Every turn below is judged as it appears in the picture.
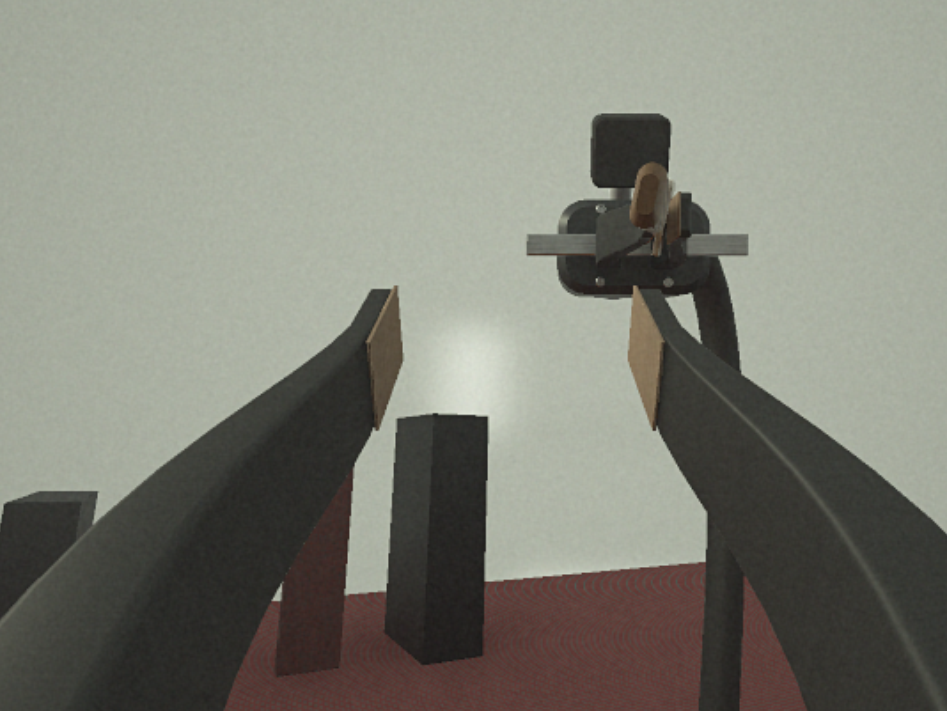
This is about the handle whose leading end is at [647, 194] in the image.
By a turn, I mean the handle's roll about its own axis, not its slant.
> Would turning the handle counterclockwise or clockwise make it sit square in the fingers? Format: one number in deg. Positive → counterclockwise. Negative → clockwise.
11
